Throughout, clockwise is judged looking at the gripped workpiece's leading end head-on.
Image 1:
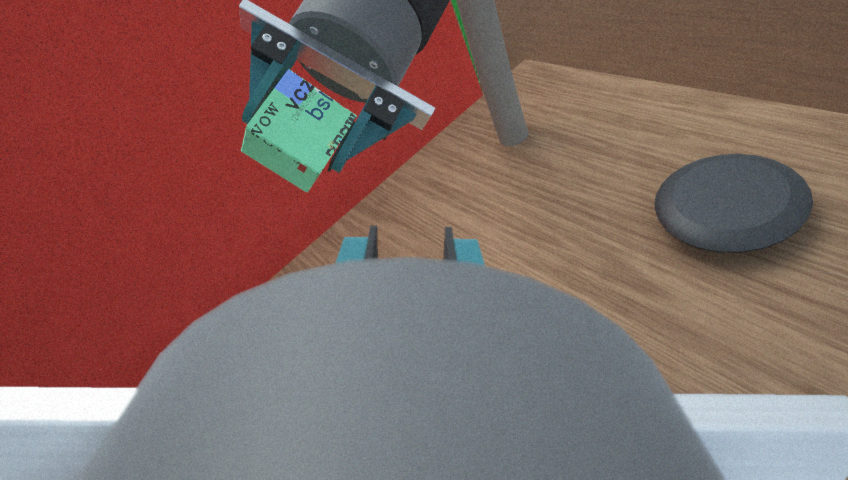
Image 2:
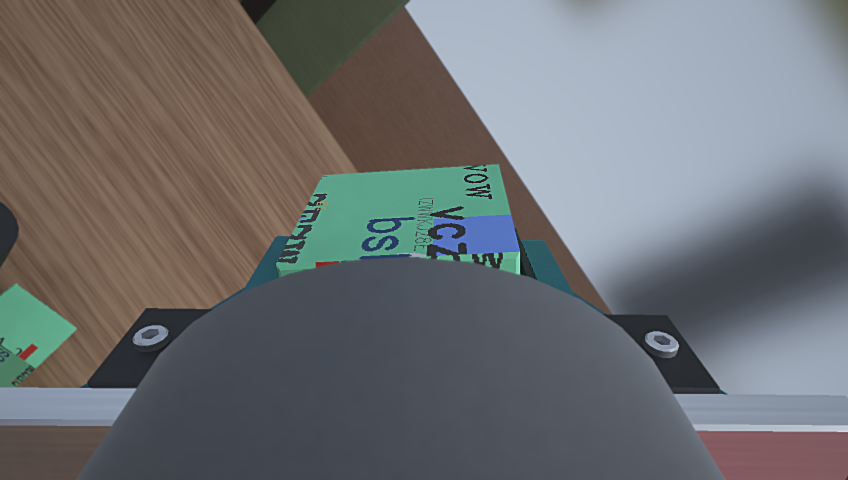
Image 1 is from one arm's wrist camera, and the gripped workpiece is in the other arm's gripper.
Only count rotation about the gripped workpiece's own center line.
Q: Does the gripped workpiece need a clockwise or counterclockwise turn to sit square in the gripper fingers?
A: Counterclockwise

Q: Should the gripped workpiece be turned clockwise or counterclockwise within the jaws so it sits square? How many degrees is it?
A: Counterclockwise, 6 deg
